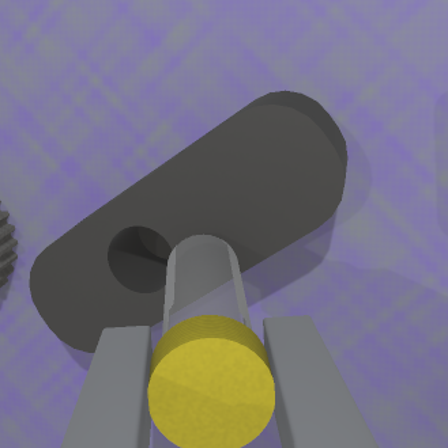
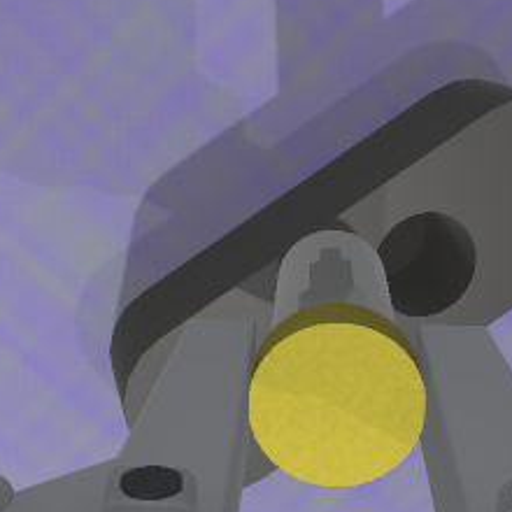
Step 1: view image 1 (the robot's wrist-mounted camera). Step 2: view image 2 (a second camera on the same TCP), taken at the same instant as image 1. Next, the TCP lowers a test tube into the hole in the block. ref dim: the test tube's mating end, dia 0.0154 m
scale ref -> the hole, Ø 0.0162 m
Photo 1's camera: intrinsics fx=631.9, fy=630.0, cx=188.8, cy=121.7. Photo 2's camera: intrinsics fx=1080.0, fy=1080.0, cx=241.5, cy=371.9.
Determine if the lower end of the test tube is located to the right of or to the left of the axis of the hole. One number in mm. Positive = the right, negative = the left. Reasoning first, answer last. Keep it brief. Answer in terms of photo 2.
Leading end at (331, 280), hole at (424, 265)
Gap along the axis ≈ 3.3 mm
Pushed straight in, it lands at (325, 274)
Its miss has a component of 99.9 px to the left
Scale that way ≈ 6.47 px/mm
Offset = 99.9 / 6.47 = 15.4 mm
Answer: -15.4

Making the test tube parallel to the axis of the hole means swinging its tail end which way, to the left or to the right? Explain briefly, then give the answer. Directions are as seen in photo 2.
Leading end at (331, 280)
30 mm back along its center line: (334, 352)
If it were straight, that would be at (402, 353)
The difference has a component of 65.5 px to the left
At about 8.1 px/mm, that's 65.5 / 8.1 = 8.1 mm
Its tail end leans asin(8.1 / 30) = 16° that way, so its leading end points to the right
Answer: right
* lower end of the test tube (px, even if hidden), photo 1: (202, 266)
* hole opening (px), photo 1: (140, 260)
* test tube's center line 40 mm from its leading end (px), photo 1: (209, 370)
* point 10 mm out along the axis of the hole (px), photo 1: (124, 277)
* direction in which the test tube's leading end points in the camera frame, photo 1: [-0.01, -0.18, 0.98]
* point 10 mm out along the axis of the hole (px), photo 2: (450, 285)
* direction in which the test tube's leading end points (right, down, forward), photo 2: [0.07, -0.36, 0.93]
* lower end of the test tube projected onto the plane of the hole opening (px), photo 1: (206, 260)
